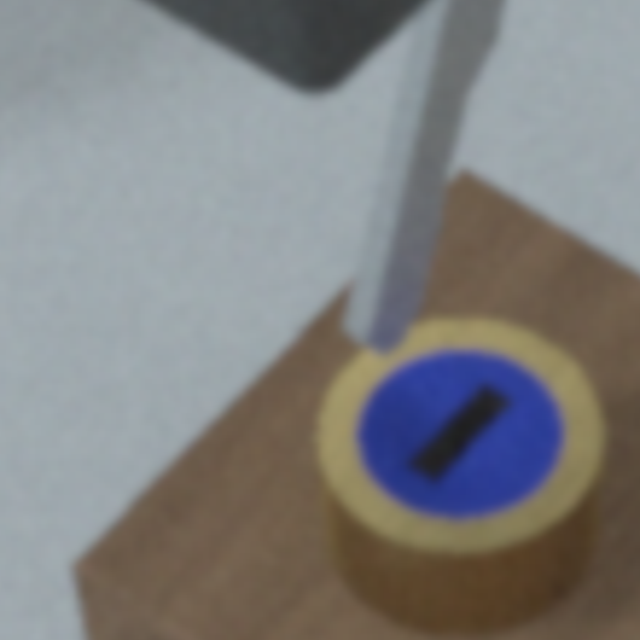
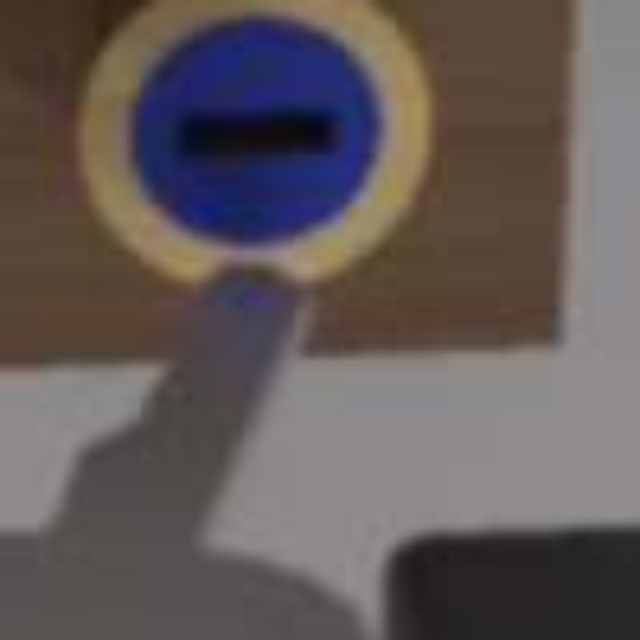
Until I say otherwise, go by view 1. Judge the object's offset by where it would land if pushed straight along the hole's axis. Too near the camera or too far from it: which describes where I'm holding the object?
Too far from it.
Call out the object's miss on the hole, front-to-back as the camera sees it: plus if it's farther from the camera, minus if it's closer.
+4.9 mm
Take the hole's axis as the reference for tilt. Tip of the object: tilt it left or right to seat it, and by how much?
Right by 12.2°
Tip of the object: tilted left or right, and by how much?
Left by 12.2°
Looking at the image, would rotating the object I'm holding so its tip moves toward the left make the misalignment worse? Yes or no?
Yes
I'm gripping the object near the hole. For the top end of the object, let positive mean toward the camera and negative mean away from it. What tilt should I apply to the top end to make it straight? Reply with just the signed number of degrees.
9.9
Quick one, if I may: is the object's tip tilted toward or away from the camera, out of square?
Toward
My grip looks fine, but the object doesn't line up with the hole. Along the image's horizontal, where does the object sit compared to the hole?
To the left of it.
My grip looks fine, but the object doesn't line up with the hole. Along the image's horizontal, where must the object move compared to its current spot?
To the right of it.
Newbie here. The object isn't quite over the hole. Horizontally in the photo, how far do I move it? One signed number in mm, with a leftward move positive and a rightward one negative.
-4.8 mm
